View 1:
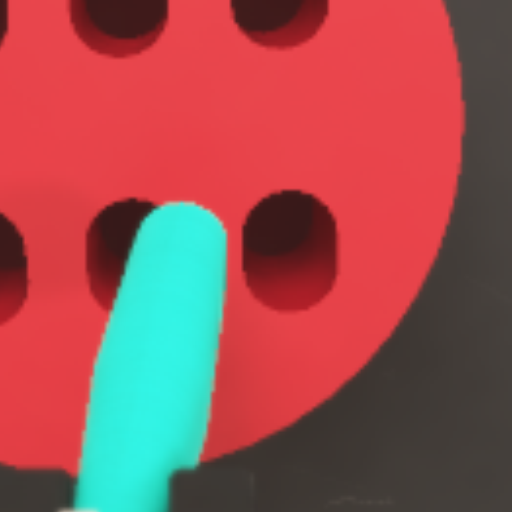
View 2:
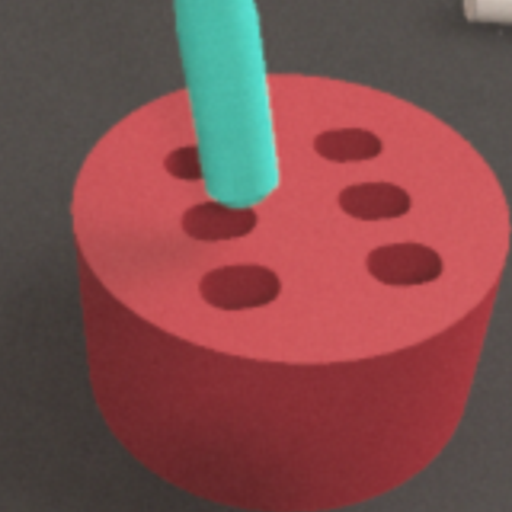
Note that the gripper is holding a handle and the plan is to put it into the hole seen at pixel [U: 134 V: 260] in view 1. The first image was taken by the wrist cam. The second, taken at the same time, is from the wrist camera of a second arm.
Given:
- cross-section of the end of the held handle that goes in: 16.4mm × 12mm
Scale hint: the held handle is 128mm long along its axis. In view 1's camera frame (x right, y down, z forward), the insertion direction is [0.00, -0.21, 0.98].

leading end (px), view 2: (244, 197)
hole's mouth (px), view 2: (218, 220)
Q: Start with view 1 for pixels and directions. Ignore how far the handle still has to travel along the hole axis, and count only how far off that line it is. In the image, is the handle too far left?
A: No
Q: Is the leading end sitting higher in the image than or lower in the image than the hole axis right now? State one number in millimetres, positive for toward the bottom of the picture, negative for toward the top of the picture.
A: -4.5
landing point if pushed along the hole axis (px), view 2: (242, 238)
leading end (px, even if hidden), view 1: (184, 250)
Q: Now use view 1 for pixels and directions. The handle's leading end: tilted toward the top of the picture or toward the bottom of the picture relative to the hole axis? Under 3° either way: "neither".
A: up
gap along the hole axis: 12.4 mm
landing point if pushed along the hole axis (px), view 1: (183, 230)
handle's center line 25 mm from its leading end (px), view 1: (167, 326)
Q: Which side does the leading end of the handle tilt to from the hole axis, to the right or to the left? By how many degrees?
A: right, 5°
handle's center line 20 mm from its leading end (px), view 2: (232, 122)
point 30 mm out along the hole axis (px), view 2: (220, 116)
